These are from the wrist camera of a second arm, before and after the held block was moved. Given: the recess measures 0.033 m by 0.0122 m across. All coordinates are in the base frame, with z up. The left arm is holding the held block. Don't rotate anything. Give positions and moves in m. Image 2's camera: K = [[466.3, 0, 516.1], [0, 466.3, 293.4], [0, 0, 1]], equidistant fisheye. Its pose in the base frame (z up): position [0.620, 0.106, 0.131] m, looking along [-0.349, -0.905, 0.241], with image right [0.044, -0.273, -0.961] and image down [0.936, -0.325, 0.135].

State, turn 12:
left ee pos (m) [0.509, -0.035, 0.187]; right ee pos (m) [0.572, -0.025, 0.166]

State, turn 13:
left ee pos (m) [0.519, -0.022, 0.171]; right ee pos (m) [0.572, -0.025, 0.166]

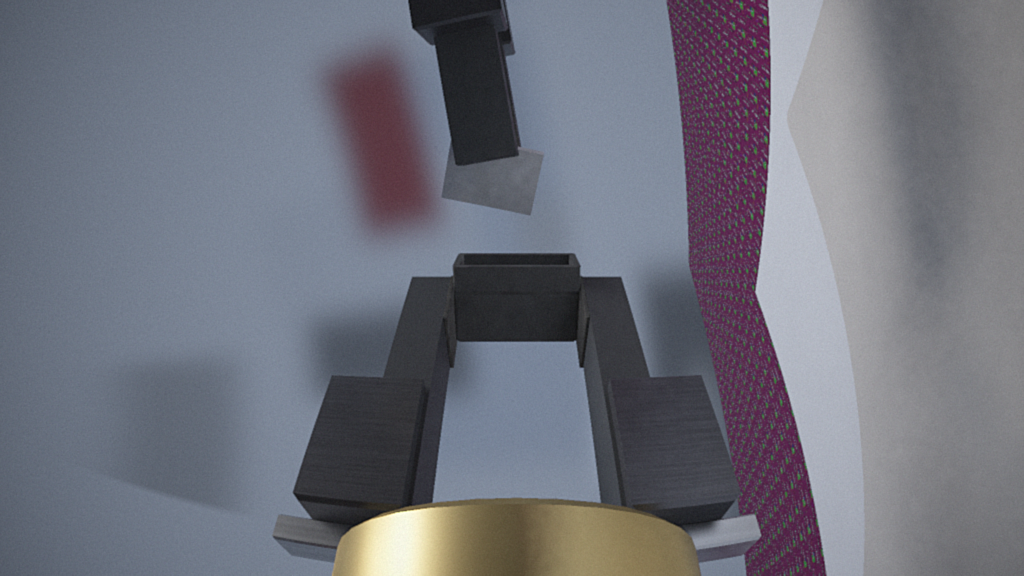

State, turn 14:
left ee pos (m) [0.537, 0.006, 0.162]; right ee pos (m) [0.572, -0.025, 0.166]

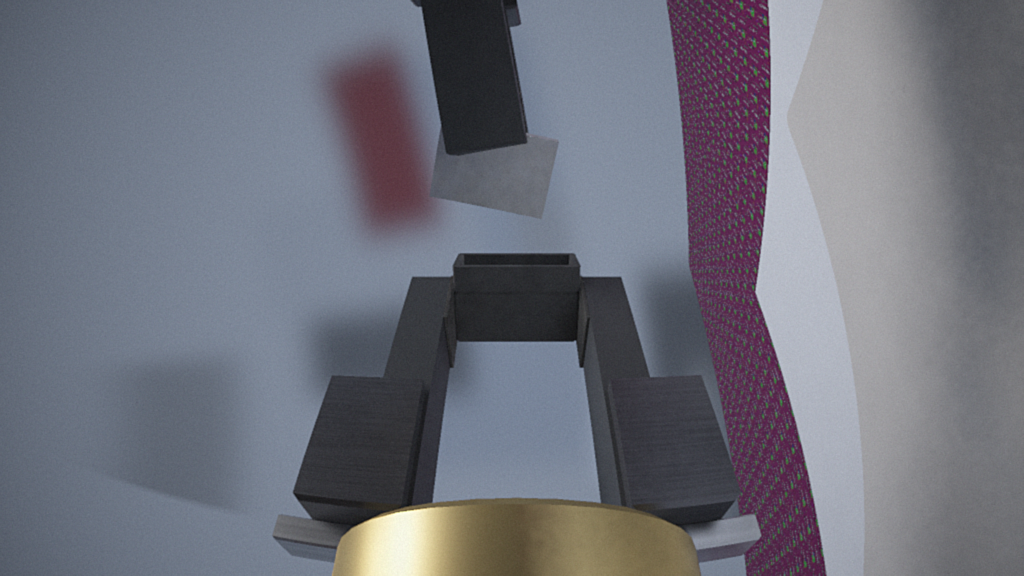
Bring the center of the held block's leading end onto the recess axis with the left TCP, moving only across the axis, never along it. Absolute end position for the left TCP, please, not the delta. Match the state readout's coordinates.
[0.538, 0.004, 0.154]

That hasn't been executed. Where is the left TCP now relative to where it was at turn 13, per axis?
[0.018, 0.028, -0.009]

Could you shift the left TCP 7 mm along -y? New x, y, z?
[0.537, -0.001, 0.162]
